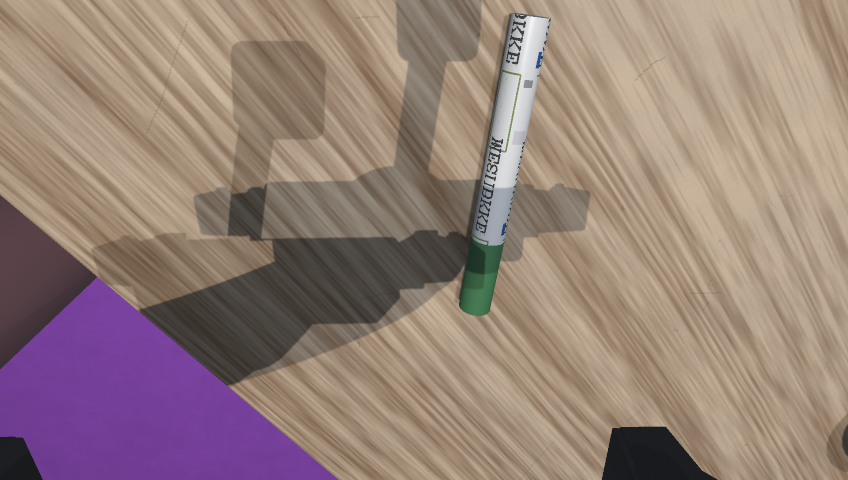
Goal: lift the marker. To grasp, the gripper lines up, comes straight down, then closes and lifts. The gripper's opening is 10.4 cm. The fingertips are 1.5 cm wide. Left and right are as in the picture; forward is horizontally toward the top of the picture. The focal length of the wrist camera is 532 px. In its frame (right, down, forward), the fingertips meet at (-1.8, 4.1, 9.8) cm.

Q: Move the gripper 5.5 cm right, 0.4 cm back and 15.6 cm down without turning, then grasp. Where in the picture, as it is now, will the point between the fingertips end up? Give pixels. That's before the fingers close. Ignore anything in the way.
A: (498, 184)

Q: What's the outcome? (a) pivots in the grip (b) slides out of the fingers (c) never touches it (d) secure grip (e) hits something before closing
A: b

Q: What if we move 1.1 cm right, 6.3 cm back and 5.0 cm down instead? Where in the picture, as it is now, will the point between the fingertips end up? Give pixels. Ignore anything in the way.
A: (398, 471)

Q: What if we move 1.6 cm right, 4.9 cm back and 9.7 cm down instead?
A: (413, 345)

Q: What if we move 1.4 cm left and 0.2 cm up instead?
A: (246, 470)

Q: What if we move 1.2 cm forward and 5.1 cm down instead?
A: (350, 266)
